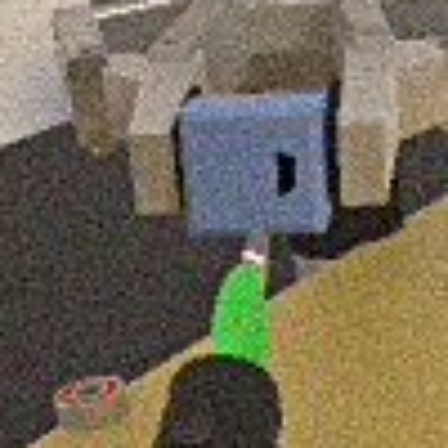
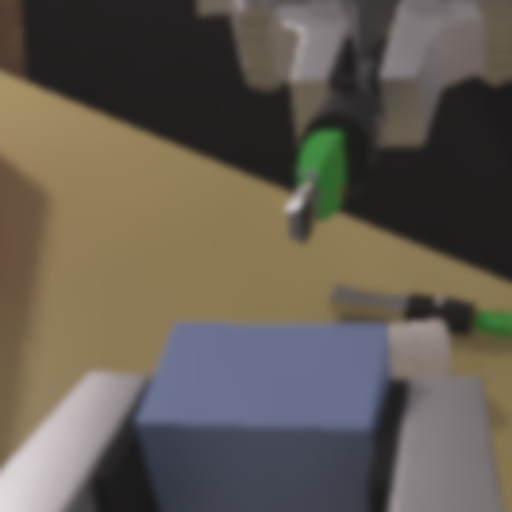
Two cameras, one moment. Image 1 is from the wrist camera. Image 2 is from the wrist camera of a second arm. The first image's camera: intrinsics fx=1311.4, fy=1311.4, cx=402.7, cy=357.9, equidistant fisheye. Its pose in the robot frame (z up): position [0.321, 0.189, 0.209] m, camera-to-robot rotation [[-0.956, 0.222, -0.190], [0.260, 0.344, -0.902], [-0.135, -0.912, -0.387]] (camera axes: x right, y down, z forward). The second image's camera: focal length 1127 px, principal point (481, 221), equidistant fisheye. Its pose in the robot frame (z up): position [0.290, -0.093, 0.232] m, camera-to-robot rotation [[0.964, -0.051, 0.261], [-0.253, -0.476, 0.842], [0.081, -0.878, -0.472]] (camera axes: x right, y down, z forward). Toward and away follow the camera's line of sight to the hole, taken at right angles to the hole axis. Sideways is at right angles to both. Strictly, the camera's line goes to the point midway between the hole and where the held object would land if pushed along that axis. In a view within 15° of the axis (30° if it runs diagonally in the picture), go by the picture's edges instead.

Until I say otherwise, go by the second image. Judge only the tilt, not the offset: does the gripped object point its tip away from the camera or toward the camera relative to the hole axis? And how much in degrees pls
Toward, 12 deg
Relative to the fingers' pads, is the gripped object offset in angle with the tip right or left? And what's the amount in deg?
Right, 1 deg
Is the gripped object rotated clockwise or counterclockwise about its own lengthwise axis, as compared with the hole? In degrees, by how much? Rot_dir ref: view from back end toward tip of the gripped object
Clockwise, 1 deg
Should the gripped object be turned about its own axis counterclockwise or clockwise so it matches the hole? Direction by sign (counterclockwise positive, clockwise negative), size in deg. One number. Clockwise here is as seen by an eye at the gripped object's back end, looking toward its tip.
1
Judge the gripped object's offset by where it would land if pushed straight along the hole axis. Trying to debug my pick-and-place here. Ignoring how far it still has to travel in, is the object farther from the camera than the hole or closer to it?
Farther
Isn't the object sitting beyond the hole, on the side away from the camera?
Yes
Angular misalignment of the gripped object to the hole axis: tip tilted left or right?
Left
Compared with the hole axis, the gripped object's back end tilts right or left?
Right
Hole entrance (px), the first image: (286, 173)
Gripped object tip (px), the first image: (261, 245)
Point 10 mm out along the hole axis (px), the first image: (278, 187)
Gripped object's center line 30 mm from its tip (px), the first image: (231, 380)
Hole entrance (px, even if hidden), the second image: (243, 393)
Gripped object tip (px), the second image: (294, 225)
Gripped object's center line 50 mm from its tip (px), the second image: (348, 129)
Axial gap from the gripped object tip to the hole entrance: 35.6 mm
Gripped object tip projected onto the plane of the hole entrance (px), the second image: (238, 407)
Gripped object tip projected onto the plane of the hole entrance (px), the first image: (292, 185)
